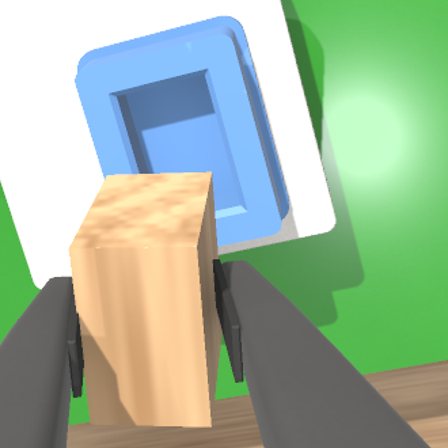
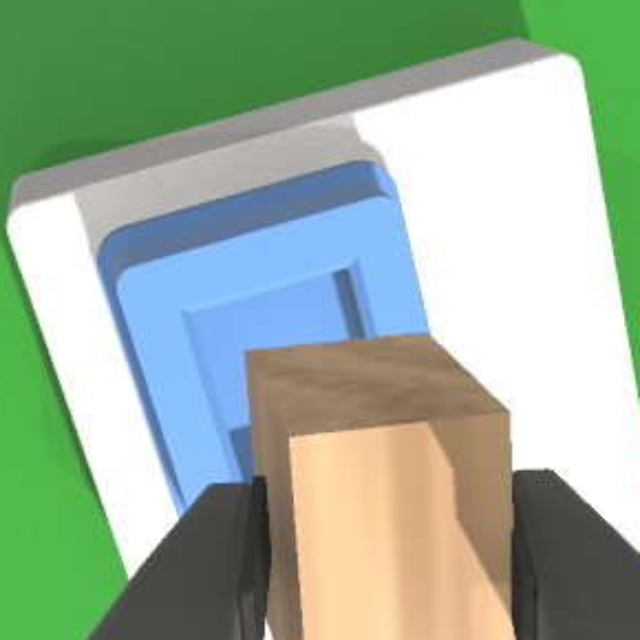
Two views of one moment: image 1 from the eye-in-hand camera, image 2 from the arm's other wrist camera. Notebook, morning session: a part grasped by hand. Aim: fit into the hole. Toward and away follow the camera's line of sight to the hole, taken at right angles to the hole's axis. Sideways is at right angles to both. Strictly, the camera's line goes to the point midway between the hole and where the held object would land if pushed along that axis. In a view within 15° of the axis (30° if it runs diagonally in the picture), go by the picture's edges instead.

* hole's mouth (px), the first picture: (178, 152)
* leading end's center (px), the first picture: (166, 250)
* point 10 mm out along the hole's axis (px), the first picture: (173, 167)
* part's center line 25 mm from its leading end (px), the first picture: (144, 329)
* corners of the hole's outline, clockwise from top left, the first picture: (115, 97), (204, 75), (240, 207), (153, 226)
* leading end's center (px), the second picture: (344, 479)
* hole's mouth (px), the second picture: (303, 406)
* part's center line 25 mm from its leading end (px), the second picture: (401, 577)
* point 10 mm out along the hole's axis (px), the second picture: (316, 433)
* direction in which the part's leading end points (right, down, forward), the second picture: [-0.21, -0.33, 0.92]
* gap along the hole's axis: 38.4 mm
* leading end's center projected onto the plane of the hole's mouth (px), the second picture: (290, 364)
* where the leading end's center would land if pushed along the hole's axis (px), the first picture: (186, 177)
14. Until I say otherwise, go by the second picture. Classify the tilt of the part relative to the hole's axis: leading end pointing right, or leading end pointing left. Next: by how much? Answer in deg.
left, 2°
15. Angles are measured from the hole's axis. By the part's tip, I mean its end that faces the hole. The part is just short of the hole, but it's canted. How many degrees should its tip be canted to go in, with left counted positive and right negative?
-2°
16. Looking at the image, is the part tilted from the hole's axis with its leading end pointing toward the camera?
no
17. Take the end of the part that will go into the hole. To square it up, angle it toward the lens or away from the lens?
Toward the lens
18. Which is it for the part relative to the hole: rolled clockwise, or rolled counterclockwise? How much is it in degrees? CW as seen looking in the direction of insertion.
clockwise, 11°
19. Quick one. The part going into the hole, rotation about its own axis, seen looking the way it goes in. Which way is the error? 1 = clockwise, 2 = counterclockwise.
1
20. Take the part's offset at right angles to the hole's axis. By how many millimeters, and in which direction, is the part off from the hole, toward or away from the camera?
5.7 mm toward the camera
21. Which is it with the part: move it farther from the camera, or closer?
Move it farther from the camera, 5.7 mm.
